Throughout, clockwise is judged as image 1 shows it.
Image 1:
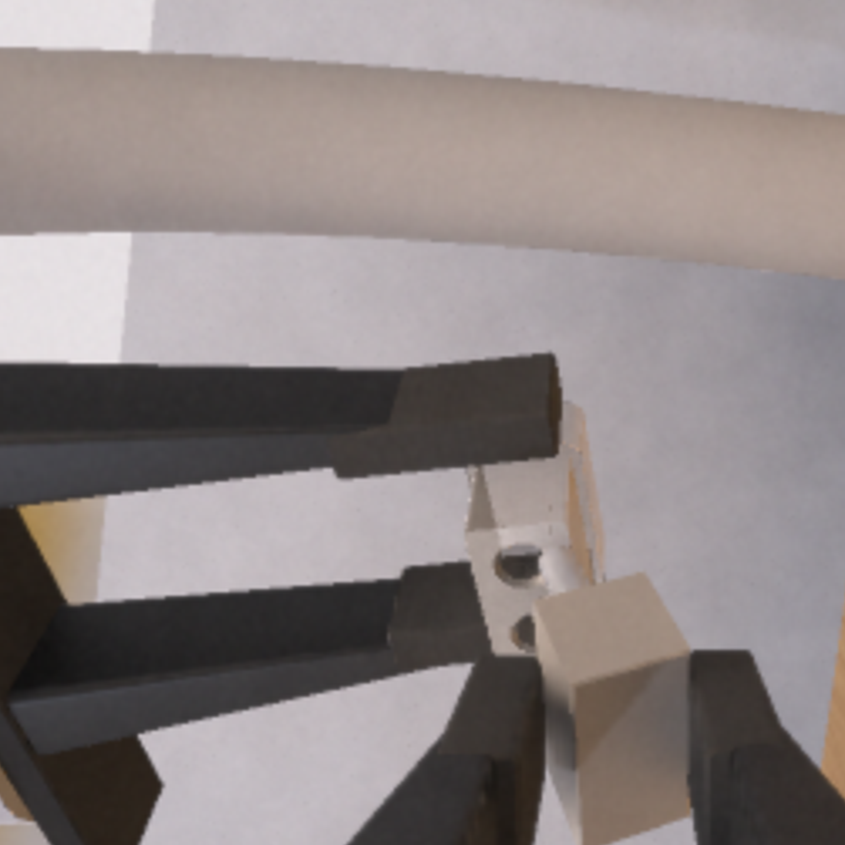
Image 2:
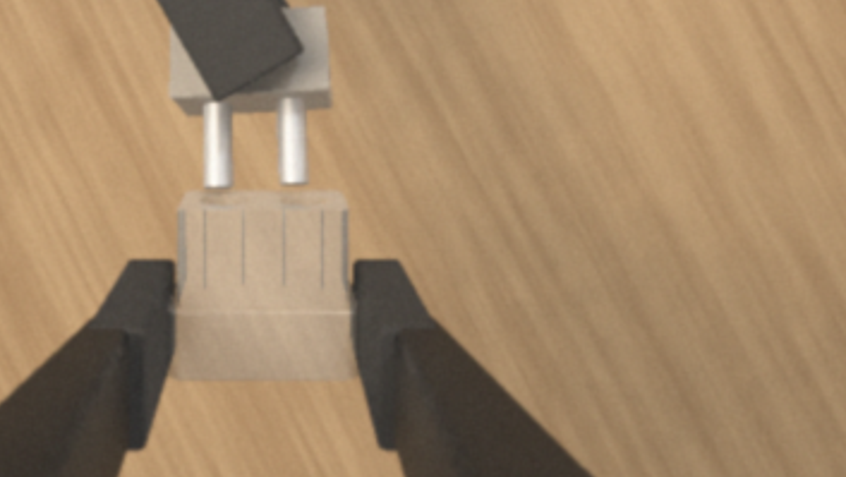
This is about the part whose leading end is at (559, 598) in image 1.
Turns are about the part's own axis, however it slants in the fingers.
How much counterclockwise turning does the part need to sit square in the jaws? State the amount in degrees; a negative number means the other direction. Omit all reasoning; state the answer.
-1
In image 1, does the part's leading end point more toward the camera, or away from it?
away
